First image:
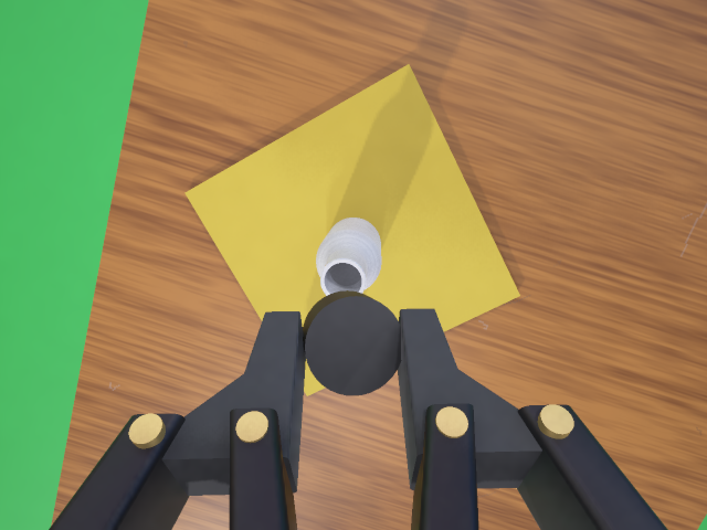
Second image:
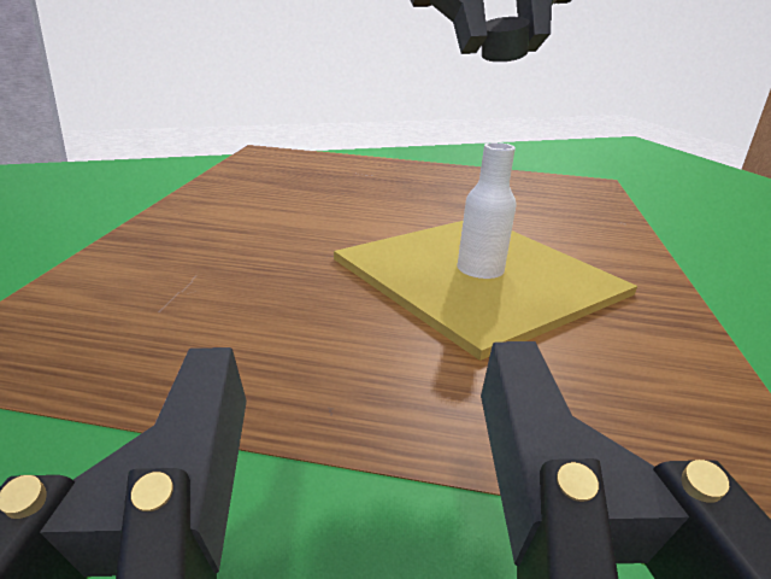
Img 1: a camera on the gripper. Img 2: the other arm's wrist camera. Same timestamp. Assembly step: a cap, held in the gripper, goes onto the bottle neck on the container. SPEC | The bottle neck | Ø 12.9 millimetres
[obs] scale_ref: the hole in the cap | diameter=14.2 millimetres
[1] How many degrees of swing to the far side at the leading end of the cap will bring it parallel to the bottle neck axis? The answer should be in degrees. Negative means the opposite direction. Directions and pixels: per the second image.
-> -14

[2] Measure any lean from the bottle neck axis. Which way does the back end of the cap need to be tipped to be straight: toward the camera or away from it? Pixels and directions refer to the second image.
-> The back end needs to be tipped away from the camera.

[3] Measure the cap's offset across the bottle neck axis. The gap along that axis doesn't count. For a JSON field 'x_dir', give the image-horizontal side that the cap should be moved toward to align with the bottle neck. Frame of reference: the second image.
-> right

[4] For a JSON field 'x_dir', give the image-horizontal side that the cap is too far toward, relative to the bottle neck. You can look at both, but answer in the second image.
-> left

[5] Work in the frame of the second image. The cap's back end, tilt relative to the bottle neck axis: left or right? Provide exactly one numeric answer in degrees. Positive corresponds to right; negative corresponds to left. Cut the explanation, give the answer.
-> -8

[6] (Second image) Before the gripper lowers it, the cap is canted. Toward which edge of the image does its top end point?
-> Left
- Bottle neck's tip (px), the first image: (343, 281)
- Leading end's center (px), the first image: (346, 334)
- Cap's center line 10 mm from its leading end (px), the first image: (354, 344)
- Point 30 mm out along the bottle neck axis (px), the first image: (332, 316)
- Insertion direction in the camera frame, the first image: [0.05, -0.22, 0.97]
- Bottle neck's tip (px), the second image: (499, 146)
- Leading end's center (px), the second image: (504, 54)
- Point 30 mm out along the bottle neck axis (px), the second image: (511, 70)
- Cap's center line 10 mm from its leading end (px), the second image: (504, 27)
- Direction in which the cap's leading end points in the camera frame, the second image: [0.14, 0.76, 0.64]
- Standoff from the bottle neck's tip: 36 mm
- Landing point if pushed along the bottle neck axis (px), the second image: (490, 144)
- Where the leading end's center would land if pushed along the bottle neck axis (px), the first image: (354, 287)
